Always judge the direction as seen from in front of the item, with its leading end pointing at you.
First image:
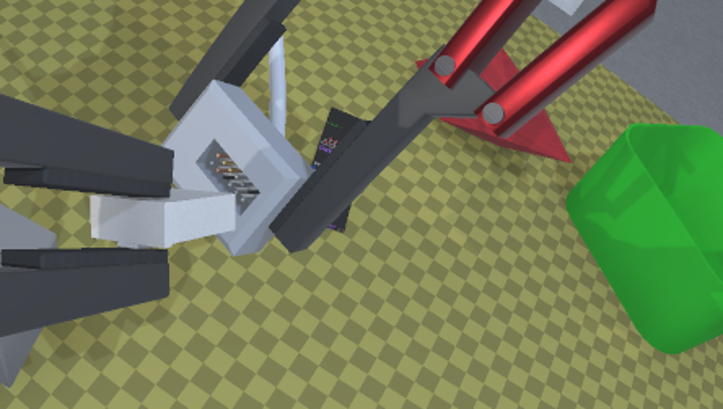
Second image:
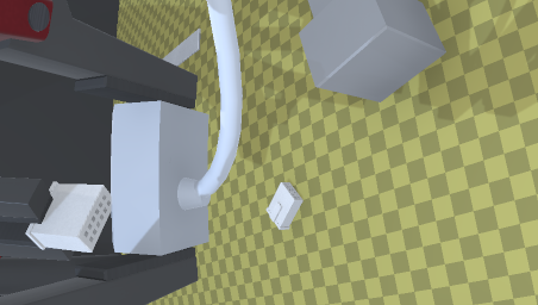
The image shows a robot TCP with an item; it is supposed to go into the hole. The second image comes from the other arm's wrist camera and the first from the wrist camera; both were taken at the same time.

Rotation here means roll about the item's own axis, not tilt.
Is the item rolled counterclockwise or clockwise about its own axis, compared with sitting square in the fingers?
Counterclockwise
